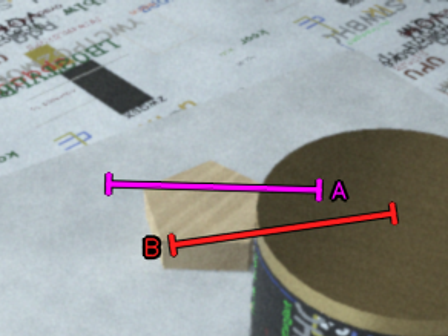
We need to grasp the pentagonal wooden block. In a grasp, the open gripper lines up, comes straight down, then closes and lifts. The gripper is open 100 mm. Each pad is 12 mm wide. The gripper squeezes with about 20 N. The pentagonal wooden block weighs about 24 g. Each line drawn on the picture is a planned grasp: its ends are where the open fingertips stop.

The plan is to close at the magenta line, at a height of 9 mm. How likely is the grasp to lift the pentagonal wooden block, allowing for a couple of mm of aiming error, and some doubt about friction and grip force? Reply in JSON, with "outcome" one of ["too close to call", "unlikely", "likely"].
{"outcome": "unlikely"}
